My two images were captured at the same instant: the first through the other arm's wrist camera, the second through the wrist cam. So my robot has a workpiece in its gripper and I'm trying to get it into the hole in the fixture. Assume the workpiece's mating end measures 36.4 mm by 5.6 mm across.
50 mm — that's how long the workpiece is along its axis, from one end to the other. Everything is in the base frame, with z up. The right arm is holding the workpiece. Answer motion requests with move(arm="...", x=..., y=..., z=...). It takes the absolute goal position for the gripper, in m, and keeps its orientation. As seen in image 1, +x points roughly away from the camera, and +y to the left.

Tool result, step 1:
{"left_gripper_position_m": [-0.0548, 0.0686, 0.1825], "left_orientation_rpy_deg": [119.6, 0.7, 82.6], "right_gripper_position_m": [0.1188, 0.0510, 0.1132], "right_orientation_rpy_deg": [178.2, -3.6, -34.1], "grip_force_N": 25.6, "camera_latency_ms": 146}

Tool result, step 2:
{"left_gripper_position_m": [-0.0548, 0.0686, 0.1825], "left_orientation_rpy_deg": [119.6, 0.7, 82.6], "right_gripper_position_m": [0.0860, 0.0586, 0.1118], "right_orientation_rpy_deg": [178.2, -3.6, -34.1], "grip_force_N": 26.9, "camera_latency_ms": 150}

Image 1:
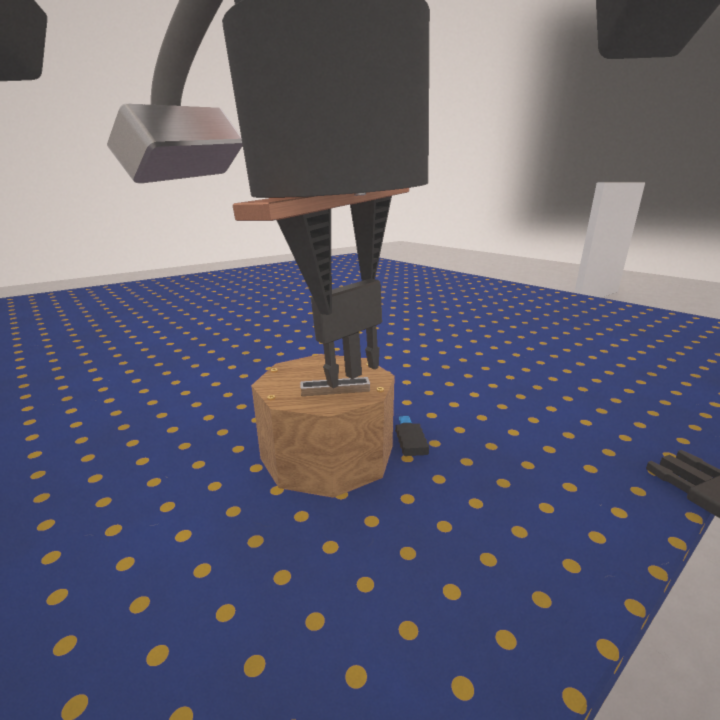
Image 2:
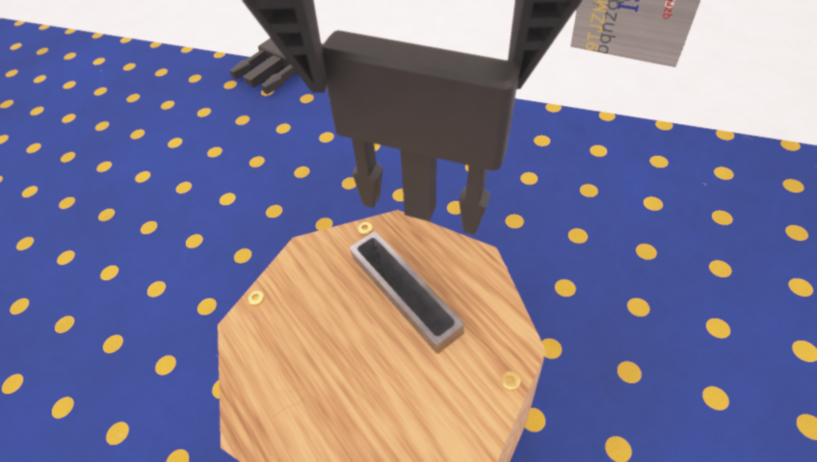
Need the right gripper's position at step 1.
[0.1188, 0.0510, 0.1132]

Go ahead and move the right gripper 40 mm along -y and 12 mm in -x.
move(arm="right", x=0.0740, y=0.0186, z=0.1118)
